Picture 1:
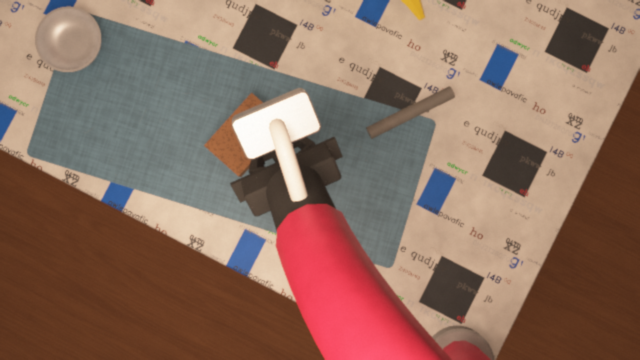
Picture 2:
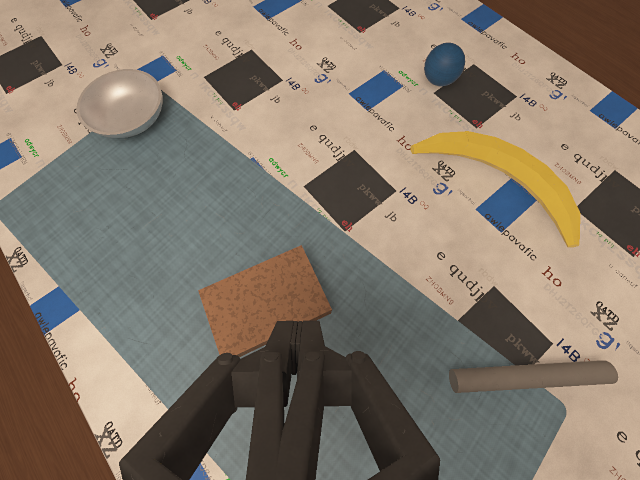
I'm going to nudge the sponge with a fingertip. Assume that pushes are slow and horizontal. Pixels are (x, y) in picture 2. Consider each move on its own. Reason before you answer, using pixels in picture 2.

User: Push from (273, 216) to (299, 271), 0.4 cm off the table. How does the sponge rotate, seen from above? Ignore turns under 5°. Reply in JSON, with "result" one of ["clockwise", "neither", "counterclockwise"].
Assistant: Center of mass: (266, 302)
Looking along the push, its line passes 3.7 cm left of the center of mass.
Pushing on the left turns it clockwise.
Answer: {"result": "clockwise"}

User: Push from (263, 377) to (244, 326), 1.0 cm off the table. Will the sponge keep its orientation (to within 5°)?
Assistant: Center of mass: (266, 302)
Looking along the push, its line passes 2.5 cm left of the center of mass.
Pushing on the left turns it clockwise.
Answer: No

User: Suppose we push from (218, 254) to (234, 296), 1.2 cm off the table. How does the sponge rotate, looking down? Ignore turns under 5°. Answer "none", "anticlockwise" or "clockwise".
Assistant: Center of mass: (266, 302)
Looking along the push, its line passes 2.4 cm right of the center of mass.
Pushing on the right turns it counterclockwise.
Answer: anticlockwise
